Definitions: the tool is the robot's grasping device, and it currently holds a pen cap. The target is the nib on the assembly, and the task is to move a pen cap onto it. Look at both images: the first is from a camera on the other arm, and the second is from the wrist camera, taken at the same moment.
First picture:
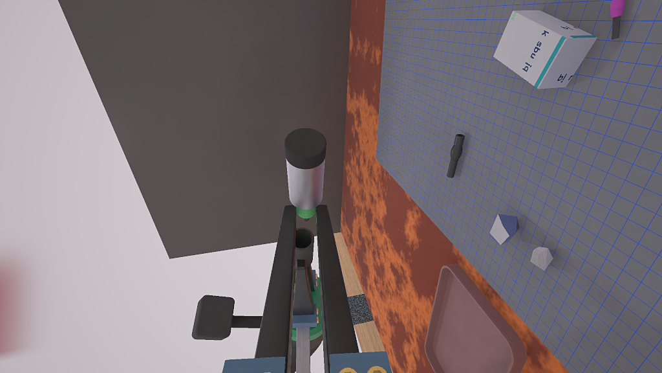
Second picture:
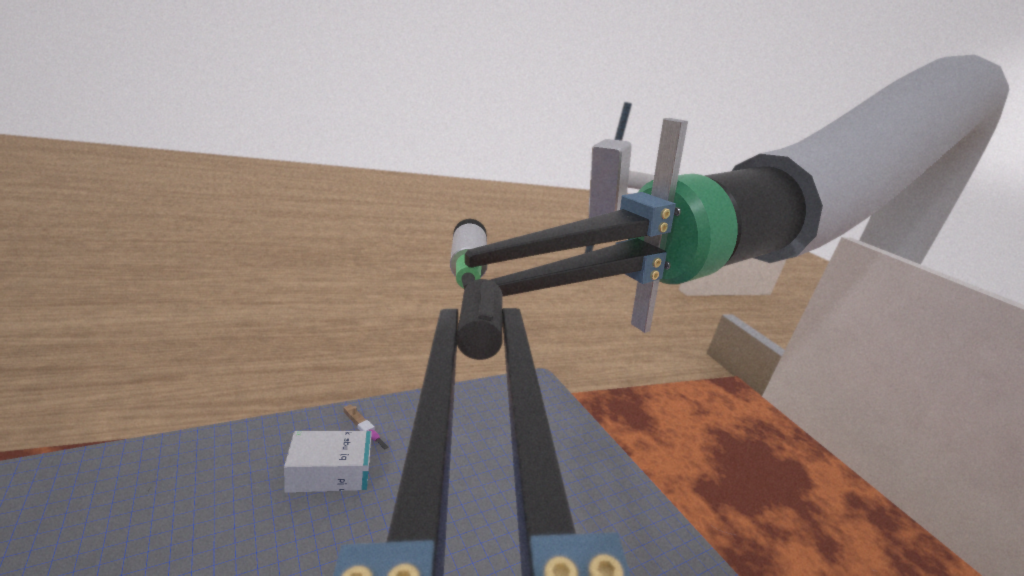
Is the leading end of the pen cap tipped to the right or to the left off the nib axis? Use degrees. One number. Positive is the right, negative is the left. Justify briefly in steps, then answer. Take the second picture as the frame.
Leading end at (482, 296)
30 mm back along its center line: (480, 332)
If it were straight, that would be at (483, 333)
The difference has a component of 3.6 px to the left
At about 2.65 px/mm, that's 3.6 / 2.65 = 1.4 mm
Its back end leans asin(1.4 / 30) = 3° that way, so its leading end points to the right
Answer: 3

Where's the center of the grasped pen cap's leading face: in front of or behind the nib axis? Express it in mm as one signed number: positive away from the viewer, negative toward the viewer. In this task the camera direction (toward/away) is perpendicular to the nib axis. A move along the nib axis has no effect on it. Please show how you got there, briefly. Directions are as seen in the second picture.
The second picture: leading end at (482, 296), nib at (467, 288)
The first picture: leading end at (301, 238), nib at (306, 218)
Let g be the gap along the axis, d the offset away from the second picture's camera, and s the offset to the right in the second picture
s ≈ 6.8 mm
In the second picture it looks 3.2 mm out along the axis: 0.46 g + 0.89 d - 0.03 s = 3.2
In the first picture it looks 13.1 mm out along the axis: 0.51 g - 0.02 d + 0.86 s = 13.1
Solving: g = 14.1 mm, d = -3.5 mm
Answer: -3.5

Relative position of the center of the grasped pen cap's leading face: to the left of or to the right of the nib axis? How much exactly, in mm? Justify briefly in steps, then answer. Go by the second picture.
Leading end at (482, 296), nib at (467, 288)
Gap along the axis ≈ 14.0 mm
Pushed straight on, it lands at (482, 281)
Its miss has a component of 14.7 px to the right
Scale that way ≈ 2.17 px/mm
Offset = 14.7 / 2.17 = 6.8 mm
Answer: Right, 6.8 mm
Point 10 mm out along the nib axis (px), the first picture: (306, 226)
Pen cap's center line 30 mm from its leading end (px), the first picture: (301, 255)
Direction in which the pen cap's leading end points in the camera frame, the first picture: [0.07, -0.56, -0.82]
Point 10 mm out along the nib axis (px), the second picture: (467, 298)
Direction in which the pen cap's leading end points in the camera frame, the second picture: [-0.02, -0.44, 0.90]
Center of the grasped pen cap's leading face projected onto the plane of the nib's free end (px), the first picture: (301, 228)
